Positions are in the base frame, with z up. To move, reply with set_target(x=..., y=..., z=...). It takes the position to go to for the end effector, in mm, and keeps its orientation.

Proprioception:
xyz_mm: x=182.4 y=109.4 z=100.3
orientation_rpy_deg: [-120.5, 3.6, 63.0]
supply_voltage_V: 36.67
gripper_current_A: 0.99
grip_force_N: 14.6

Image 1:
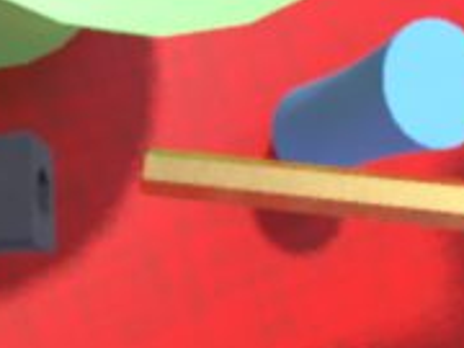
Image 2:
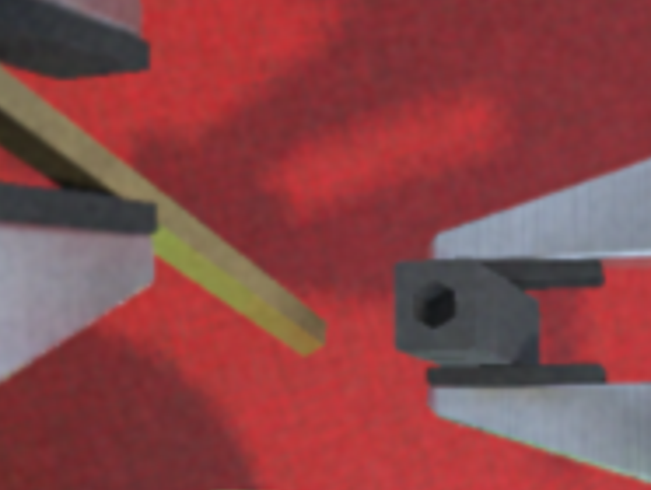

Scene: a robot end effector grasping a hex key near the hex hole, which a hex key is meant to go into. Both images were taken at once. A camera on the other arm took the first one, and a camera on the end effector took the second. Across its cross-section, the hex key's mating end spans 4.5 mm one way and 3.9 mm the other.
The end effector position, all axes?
x=182.4 y=109.4 z=100.3
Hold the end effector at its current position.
set_target(x=182.4, y=109.4, z=100.3)
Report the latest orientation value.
[-120.5, 3.6, 63.0]
